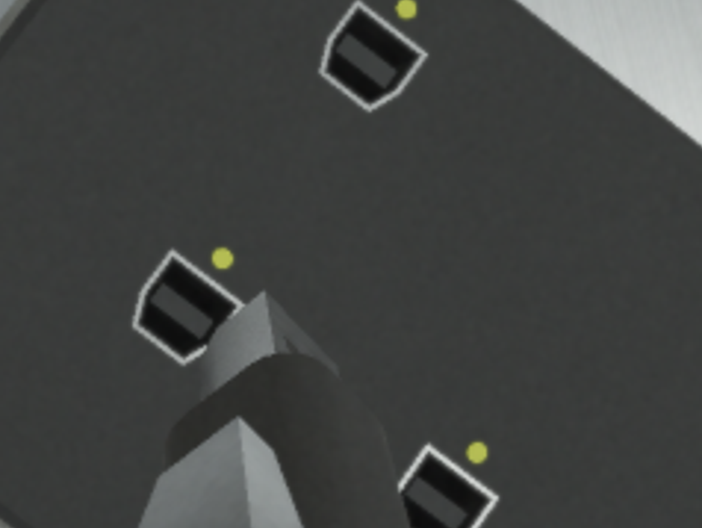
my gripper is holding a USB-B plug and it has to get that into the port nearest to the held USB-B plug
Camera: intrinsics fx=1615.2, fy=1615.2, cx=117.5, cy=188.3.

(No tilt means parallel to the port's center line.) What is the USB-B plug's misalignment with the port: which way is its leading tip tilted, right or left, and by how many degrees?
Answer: Right, 7 degrees

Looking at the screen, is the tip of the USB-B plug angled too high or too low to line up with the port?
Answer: Too high

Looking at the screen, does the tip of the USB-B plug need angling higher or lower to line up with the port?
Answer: Lower

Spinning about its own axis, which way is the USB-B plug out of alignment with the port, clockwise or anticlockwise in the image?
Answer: It's out clockwise.

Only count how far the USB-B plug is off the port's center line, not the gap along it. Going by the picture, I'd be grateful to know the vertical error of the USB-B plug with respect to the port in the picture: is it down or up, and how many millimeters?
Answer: Down, 2 mm

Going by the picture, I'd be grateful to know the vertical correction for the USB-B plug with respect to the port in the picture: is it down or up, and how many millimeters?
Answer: Up, 2 mm

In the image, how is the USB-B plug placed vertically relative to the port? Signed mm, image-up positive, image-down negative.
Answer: -2 mm

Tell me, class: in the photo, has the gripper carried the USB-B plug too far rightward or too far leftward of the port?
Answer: It has carried it too far leftward.

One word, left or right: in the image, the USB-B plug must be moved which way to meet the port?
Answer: right
